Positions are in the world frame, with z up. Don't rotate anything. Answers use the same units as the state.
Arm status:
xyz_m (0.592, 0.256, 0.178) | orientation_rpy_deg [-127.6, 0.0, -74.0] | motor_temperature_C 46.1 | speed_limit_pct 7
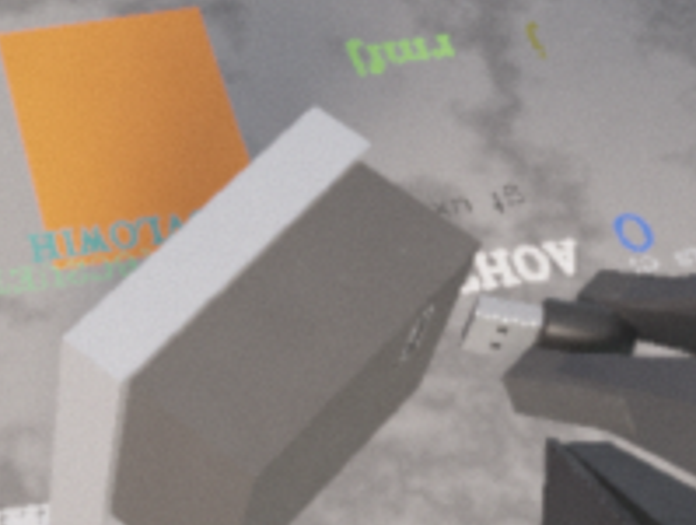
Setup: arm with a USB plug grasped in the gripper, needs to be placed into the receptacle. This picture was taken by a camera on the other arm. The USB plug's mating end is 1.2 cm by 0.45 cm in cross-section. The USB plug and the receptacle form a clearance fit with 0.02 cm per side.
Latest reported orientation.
[-127.6, 0.0, -74.0]

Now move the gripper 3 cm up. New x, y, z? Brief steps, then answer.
Now at (0.592, 0.256, 0.178)
Move by (0.000, 0.000, 0.030)
x: 0.592 + 0.000 = 0.592
y: 0.256 + 0.000 = 0.256
z: 0.178 + 0.030 = 0.208
Final answer: (0.592, 0.256, 0.208)
